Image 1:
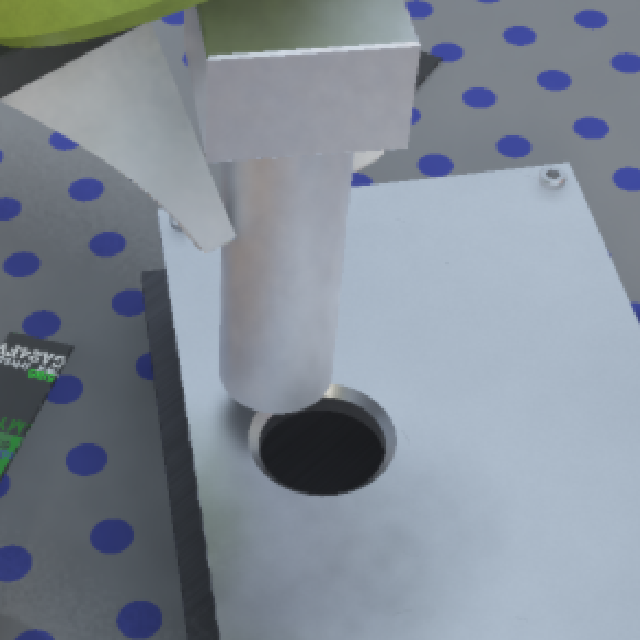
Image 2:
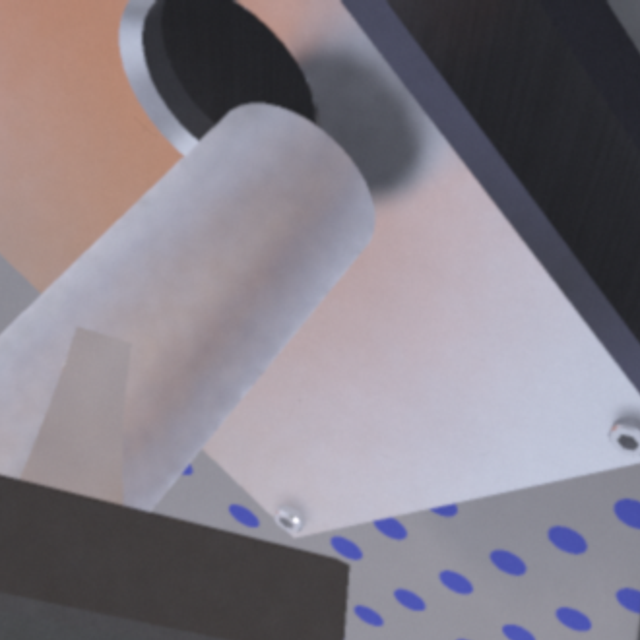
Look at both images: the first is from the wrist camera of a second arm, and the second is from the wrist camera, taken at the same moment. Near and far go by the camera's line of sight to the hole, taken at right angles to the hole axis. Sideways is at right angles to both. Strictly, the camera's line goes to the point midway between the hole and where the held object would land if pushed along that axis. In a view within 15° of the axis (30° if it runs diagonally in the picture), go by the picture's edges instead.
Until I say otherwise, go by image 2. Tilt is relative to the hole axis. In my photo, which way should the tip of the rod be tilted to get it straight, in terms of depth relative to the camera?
Away from the camera
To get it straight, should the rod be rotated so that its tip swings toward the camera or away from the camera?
Away from the camera
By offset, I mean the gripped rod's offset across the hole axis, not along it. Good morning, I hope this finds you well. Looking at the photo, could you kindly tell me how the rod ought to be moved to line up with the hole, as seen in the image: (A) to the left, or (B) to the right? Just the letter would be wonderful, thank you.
A
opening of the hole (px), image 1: [322, 437]
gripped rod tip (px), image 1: [275, 371]
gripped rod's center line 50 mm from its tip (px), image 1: [286, 178]
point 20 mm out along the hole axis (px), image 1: [323, 370]
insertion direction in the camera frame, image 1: [0.05, 0.67, 0.74]
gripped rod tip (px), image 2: [295, 185]
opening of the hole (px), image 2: [219, 93]
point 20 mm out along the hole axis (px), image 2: [125, 182]
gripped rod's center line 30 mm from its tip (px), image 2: [148, 345]
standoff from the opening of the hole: 7 mm
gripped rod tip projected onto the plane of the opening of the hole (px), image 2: [321, 155]
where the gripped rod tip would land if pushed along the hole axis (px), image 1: [275, 393]
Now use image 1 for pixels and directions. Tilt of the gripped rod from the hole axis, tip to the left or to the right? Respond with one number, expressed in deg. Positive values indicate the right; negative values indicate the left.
-3
